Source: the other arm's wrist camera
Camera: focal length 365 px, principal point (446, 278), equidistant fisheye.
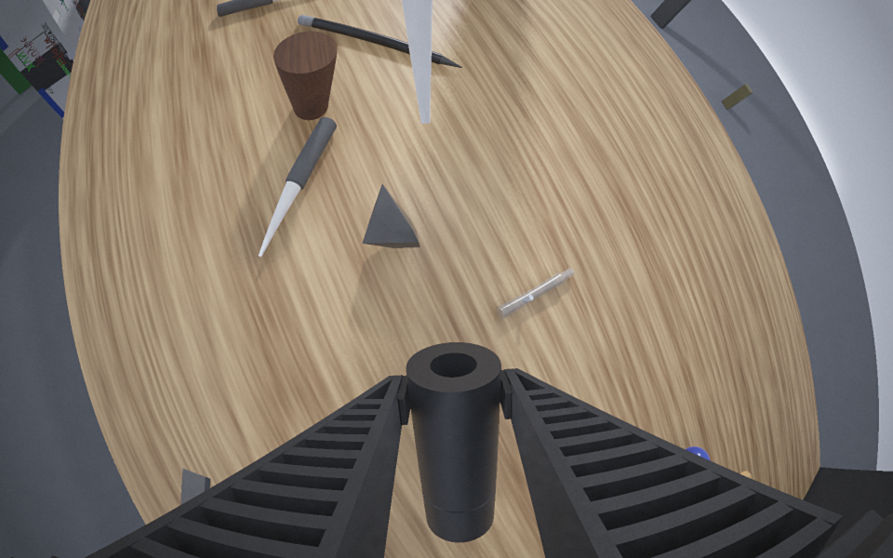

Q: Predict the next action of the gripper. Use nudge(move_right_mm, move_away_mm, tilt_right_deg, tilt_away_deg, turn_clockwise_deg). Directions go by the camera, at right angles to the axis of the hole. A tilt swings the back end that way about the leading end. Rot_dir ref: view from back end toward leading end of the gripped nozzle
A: nudge(3.7, 1.9, 1, 6, 0)
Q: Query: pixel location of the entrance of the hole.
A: (453, 364)
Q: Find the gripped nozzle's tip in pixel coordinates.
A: (425, 123)
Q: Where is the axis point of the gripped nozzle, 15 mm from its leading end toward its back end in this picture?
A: (421, 58)
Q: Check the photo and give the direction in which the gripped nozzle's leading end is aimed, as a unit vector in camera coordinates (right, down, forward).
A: [0.06, 0.91, 0.42]
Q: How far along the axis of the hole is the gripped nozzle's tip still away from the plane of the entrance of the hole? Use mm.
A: 61.2 mm
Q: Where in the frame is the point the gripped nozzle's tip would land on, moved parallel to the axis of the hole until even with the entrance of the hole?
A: (439, 368)
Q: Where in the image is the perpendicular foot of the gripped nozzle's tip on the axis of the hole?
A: (442, 123)
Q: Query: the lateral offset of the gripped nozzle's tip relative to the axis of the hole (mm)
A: 4.1
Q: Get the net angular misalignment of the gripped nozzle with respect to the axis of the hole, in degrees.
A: 6
